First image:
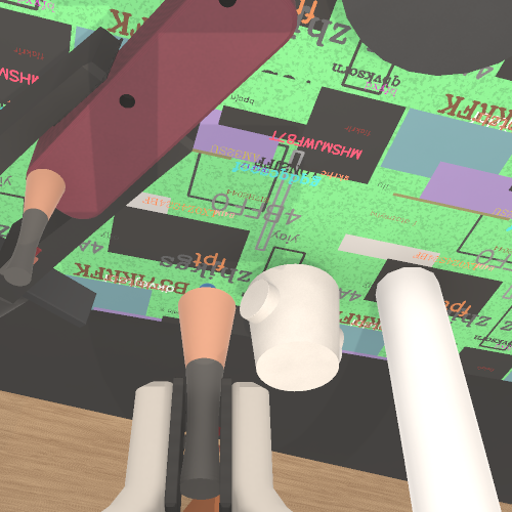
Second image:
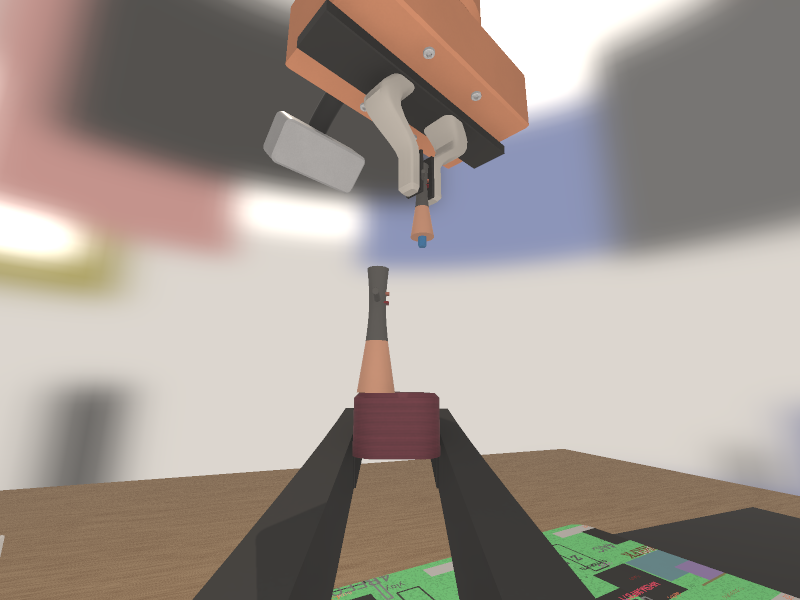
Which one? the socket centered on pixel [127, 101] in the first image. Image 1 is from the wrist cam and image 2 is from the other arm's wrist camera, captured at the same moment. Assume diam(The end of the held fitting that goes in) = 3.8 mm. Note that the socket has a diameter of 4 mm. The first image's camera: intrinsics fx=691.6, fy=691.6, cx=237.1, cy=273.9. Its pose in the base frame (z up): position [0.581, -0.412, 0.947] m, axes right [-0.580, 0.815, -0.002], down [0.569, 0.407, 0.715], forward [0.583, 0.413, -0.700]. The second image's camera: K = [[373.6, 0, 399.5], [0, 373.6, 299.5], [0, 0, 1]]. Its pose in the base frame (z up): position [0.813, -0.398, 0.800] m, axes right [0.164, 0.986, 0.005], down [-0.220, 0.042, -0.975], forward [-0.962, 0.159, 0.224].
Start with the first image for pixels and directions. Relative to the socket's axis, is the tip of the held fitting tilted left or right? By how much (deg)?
0°
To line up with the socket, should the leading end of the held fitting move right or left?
Left
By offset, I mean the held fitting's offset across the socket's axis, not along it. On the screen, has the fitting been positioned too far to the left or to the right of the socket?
It has been positioned too far to the right.
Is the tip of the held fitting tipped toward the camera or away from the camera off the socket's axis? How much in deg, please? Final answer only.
0°
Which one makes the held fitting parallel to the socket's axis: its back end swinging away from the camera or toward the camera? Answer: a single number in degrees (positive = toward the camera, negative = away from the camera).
0
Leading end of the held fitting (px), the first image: [207, 288]
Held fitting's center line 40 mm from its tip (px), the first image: [200, 488]
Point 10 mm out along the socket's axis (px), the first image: [122, 123]
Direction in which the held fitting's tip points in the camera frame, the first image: [-0.01, -0.71, 0.71]
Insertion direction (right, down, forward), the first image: [-0.01, -0.71, 0.71]
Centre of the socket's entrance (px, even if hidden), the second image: [381, 392]
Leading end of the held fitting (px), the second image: [422, 246]
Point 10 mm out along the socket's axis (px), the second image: [381, 364]
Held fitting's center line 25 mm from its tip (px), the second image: [421, 195]
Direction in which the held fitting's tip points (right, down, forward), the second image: [0.00, 0.97, -0.23]
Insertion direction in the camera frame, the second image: [0.00, 0.97, -0.23]
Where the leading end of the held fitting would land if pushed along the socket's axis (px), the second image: [423, 392]
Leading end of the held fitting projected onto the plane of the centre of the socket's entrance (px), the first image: [213, 108]
